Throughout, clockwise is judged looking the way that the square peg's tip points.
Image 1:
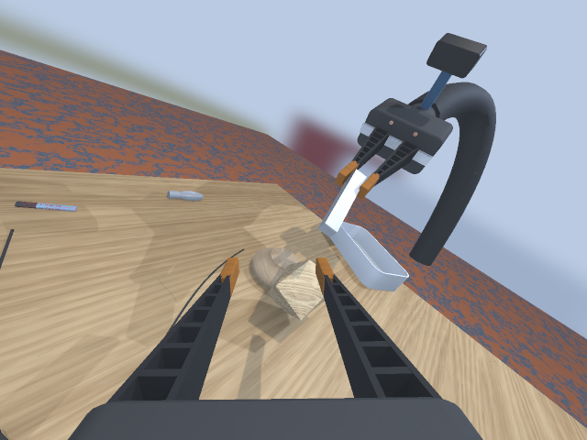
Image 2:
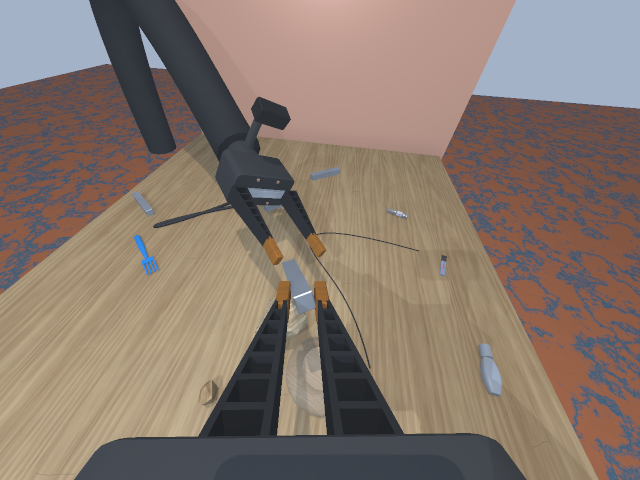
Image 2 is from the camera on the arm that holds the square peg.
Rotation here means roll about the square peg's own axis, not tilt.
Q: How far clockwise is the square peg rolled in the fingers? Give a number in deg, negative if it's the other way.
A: -18
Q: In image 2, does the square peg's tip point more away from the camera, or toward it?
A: away
